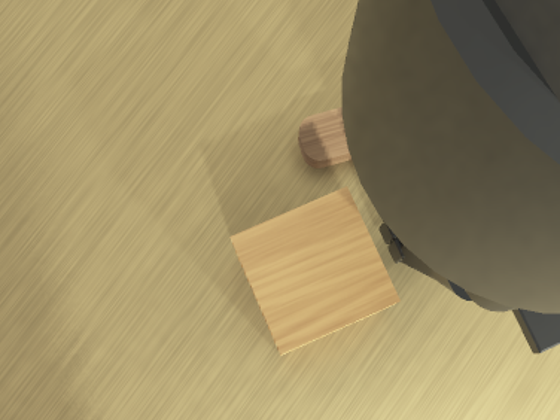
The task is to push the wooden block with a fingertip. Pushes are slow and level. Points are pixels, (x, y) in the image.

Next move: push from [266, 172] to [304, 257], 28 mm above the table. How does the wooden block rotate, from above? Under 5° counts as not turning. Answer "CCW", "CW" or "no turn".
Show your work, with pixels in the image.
In the image, it goes mostly down.
The center of mass is at [311, 276].
The push's line passes through the center of mass.
Pushing down, through the center of mass, slides it with almost no turn.
Answer: no turn
